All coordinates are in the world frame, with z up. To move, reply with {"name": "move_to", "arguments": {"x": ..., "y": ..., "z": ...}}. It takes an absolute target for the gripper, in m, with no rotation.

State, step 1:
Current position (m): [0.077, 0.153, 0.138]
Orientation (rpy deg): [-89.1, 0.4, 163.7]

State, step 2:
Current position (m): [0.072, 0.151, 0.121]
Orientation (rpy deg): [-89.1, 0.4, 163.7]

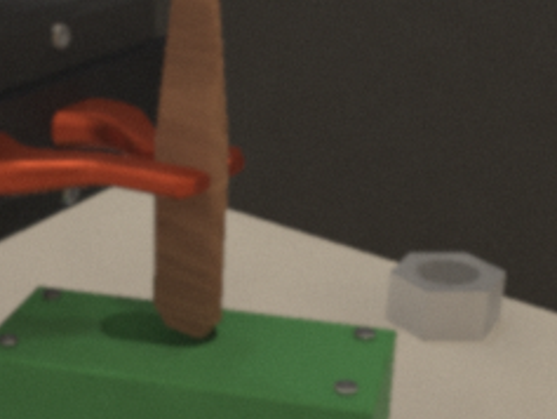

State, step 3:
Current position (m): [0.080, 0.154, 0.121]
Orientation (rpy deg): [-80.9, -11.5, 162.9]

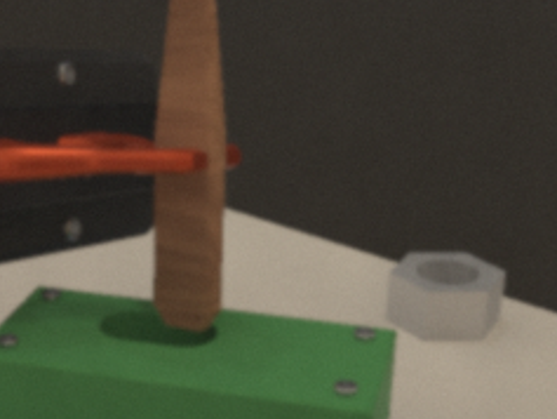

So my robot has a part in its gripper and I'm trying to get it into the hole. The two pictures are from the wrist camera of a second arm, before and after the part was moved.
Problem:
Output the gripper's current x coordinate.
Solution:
0.080
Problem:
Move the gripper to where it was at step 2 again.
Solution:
{"name": "move_to", "arguments": {"x": 0.072, "y": 0.151, "z": 0.121}}
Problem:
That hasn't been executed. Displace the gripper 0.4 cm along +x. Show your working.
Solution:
Now at [0.080, 0.154, 0.121]
Move by [0.004, 0.000, 0.000]
x: 0.080 + 0.004 = 0.084
y: 0.154 + 0.000 = 0.154
z: 0.121 + 0.000 = 0.121
Final answer: {"name": "move_to", "arguments": {"x": 0.084, "y": 0.154, "z": 0.121}}
